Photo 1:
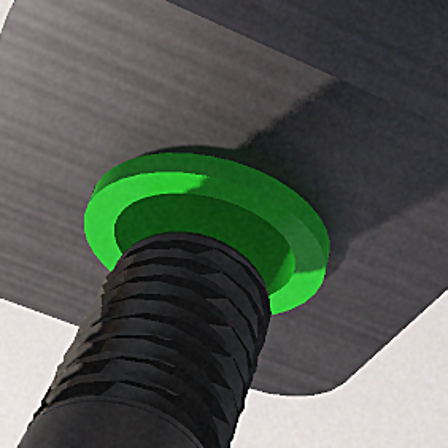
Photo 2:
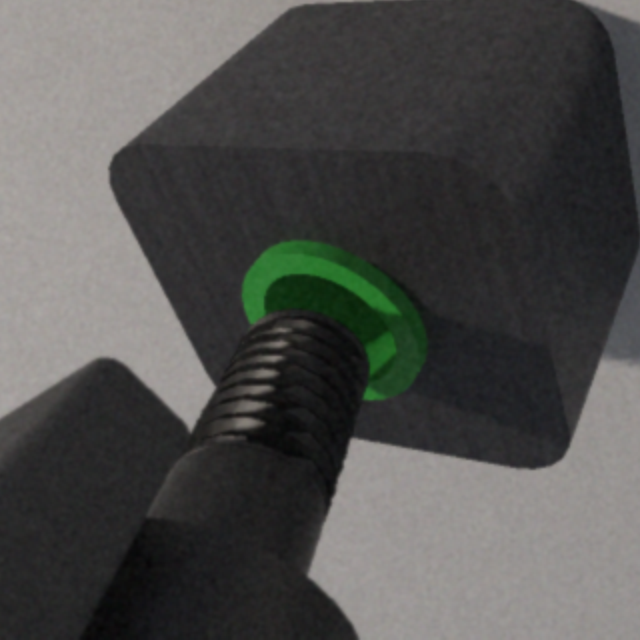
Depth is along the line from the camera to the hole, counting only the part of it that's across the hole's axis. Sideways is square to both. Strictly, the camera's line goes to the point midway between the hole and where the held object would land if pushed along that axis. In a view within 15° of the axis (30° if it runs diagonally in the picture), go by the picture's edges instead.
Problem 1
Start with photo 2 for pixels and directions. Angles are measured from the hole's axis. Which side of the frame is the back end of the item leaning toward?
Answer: Right
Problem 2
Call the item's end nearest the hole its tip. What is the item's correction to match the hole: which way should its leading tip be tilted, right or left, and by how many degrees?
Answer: Right, 8 degrees
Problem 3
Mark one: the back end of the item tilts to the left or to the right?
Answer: right
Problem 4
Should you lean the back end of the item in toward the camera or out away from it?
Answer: away
